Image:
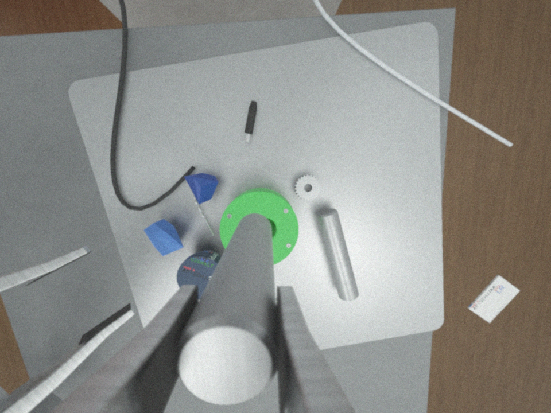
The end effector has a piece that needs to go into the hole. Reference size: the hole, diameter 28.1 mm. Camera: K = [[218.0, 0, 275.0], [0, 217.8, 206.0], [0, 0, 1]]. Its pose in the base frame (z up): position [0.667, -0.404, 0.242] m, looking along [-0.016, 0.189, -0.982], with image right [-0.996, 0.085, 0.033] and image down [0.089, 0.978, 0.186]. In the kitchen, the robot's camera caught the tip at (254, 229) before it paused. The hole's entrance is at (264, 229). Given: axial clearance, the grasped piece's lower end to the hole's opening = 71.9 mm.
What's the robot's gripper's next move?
Shift the piece 6.3 mm to the right and 22.1 mm toward the bottom of the picture. Then slide it straight in.
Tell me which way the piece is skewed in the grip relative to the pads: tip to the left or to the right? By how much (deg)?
0 degrees
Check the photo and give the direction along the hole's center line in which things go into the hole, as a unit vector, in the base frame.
[0.00, 0.00, -1.00]
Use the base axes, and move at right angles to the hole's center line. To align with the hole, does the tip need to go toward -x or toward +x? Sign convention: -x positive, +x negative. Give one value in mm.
4.4
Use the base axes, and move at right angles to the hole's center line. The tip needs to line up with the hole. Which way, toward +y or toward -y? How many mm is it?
22.5 mm +y
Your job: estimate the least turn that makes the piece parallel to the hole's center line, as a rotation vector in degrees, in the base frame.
[0, 0, 0]
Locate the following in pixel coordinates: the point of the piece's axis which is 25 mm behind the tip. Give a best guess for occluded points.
(252, 239)
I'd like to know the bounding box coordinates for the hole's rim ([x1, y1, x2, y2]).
[252, 217, 276, 241]
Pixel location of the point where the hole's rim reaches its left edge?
(252, 229)
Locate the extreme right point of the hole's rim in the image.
(276, 229)
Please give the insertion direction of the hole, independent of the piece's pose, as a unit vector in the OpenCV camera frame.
[-0.03, -0.19, 0.98]
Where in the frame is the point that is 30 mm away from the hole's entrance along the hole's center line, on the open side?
(263, 238)
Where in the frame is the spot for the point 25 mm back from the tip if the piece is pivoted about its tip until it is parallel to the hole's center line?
(252, 239)
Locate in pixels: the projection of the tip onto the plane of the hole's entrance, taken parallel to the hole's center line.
(258, 210)
